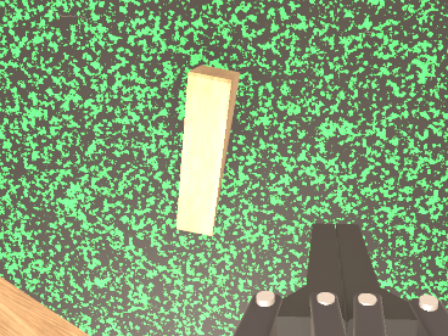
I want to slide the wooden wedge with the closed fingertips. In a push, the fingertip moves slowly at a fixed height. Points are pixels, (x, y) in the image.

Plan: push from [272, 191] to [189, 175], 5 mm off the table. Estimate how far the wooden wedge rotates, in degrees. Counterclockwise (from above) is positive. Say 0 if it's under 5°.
-33

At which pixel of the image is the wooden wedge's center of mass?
[207, 134]

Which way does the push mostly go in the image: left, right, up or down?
left
